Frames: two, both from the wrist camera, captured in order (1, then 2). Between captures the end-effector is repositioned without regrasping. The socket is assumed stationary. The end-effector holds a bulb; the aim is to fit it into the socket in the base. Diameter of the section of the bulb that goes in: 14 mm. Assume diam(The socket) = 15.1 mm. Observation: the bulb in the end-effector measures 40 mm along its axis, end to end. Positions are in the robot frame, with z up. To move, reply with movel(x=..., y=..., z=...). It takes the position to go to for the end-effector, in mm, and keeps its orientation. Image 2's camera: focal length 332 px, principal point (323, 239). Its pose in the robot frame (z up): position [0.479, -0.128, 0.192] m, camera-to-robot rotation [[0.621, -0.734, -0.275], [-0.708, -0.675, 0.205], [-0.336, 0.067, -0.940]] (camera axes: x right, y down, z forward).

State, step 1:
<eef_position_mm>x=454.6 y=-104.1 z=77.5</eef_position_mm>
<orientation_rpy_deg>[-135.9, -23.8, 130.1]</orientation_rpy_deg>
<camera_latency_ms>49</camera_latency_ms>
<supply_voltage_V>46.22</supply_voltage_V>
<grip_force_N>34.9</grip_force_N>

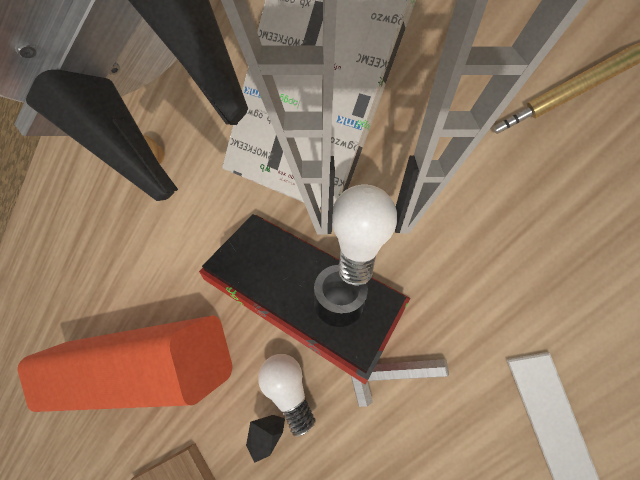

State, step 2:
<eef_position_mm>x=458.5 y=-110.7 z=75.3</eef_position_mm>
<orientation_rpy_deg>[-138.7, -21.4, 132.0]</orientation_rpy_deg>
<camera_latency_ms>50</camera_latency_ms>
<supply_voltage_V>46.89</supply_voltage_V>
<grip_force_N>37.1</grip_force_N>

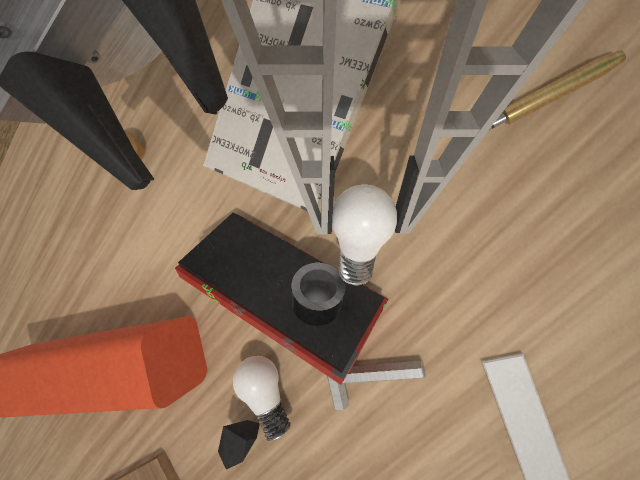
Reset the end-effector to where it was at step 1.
movel(x=454.6, y=-104.1, z=77.5)
